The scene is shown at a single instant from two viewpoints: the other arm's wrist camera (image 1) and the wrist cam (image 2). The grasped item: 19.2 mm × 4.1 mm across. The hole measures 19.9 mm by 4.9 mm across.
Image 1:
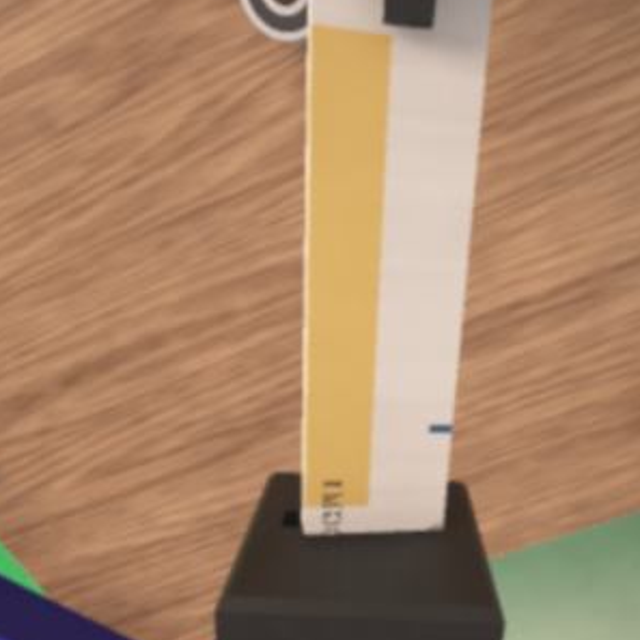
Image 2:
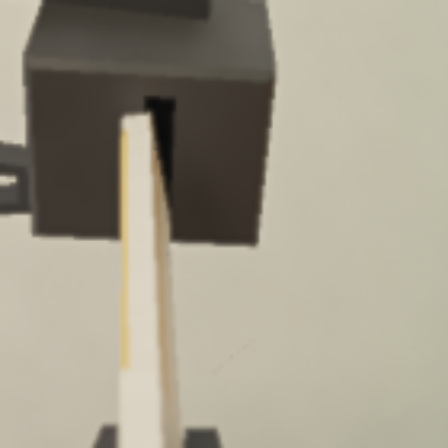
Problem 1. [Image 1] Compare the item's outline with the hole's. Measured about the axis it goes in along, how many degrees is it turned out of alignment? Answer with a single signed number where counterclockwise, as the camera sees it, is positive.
+11.2 degrees

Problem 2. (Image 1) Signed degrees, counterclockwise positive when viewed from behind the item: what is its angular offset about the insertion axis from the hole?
+11.2

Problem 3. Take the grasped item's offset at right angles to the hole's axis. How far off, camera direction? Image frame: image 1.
1.8 mm too close to the camera.

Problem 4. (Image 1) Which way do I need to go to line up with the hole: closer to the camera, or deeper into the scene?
Deeper into the scene.

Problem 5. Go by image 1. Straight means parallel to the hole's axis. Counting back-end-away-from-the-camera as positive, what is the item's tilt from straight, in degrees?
3.4 degrees
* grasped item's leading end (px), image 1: (372, 526)
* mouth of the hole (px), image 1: (353, 521)
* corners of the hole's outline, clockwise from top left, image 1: (285, 510), (422, 517), (424, 533), (280, 526)
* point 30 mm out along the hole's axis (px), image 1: (363, 306)
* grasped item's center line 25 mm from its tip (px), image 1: (381, 346)
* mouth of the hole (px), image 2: (157, 153)
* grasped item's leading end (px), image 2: (146, 168)
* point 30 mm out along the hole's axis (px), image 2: (150, 264)
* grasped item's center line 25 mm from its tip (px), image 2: (148, 258)
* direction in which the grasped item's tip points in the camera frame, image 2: [-0.08, -0.58, 0.81]
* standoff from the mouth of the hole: 0.3 mm
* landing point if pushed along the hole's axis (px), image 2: (146, 167)
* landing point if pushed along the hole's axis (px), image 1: (372, 528)

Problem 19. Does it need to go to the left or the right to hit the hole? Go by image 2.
right

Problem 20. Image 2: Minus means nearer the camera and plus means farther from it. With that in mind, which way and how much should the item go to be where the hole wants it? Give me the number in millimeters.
-2.7 mm

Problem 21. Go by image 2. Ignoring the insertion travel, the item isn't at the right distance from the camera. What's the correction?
Bring it closer to the camera.
